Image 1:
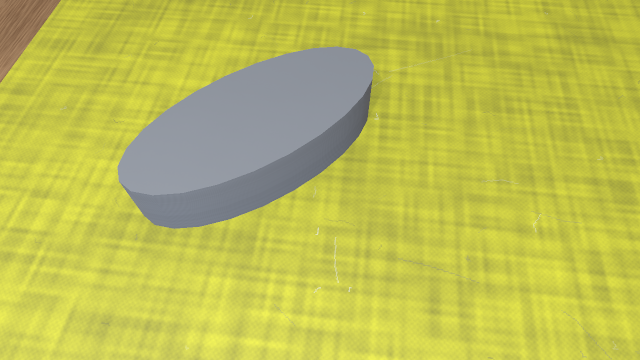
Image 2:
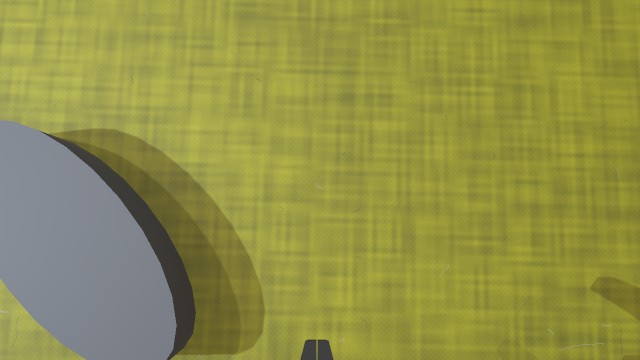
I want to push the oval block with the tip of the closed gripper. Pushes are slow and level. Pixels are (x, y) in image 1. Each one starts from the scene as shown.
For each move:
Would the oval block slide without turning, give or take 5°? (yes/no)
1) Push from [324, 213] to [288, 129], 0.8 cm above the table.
no
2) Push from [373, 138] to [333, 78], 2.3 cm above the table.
no
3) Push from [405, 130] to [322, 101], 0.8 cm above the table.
no
